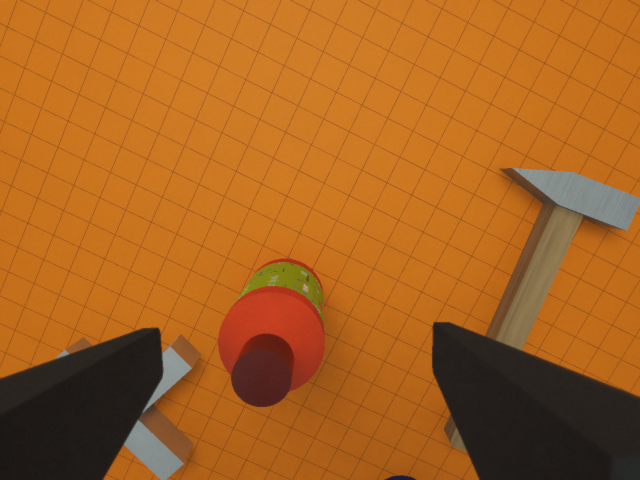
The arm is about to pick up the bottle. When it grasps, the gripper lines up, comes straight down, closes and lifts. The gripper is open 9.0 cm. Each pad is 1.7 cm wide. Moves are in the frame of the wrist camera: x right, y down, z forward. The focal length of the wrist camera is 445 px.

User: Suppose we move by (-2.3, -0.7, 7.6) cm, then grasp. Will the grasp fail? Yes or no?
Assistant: Yes

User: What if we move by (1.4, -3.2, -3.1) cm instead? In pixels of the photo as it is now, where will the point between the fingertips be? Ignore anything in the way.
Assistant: (343, 254)

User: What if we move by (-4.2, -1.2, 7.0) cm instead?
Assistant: (218, 288)

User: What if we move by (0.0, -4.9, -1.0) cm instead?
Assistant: (295, 197)

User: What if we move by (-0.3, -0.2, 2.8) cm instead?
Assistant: (292, 327)

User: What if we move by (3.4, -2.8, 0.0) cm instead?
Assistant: (399, 265)

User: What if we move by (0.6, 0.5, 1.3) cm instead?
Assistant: (315, 353)

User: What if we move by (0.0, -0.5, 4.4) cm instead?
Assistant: (302, 313)
